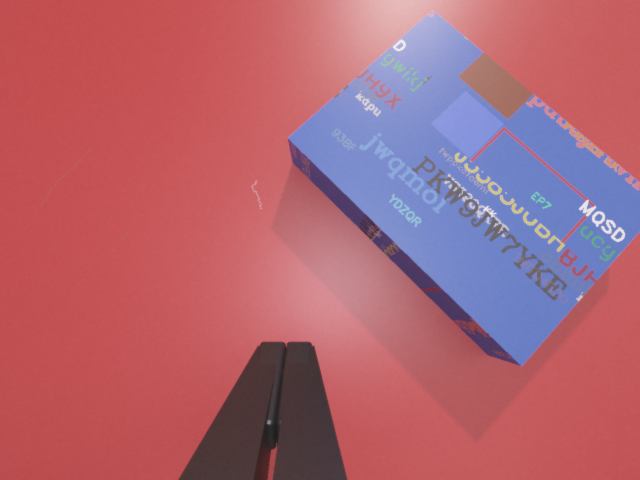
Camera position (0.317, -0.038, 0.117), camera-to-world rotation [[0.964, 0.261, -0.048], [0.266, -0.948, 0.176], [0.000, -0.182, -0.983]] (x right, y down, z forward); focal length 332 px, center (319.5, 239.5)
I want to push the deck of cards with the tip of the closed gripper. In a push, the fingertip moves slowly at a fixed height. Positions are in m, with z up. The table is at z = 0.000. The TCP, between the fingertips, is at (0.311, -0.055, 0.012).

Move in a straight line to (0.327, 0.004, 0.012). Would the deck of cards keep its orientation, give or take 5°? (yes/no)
no

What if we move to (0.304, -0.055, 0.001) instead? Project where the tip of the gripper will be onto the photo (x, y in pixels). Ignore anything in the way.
(269, 342)

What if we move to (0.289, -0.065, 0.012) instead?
(205, 368)

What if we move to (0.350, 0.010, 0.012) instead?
(454, 188)
